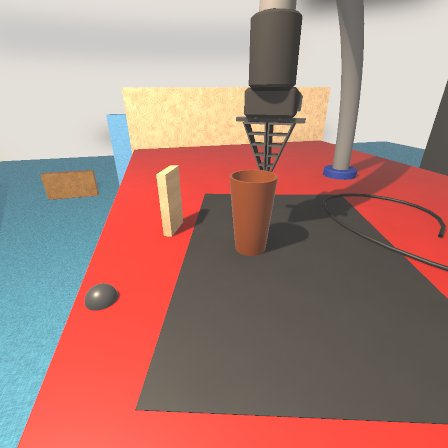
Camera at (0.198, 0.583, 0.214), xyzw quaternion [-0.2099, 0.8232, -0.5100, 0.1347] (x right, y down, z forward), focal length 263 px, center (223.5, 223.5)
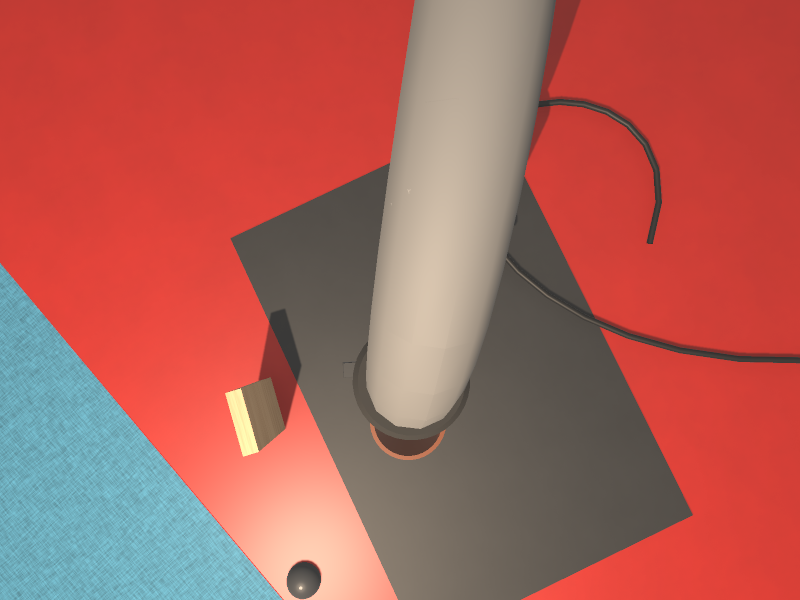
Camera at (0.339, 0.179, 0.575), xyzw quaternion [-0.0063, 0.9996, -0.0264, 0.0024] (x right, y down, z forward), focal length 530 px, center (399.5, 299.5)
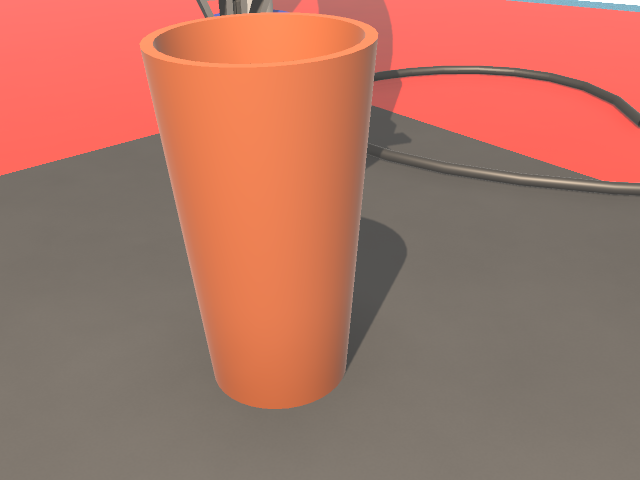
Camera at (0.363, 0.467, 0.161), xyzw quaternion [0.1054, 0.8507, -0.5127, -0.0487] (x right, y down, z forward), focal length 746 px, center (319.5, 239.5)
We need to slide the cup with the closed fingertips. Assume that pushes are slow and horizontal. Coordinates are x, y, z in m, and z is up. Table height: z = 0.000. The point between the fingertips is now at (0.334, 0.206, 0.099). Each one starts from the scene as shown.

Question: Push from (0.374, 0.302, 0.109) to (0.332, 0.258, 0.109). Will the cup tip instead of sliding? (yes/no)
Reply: yes

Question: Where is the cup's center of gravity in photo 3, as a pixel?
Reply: (271, 222)

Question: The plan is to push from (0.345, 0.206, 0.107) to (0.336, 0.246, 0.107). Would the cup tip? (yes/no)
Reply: yes
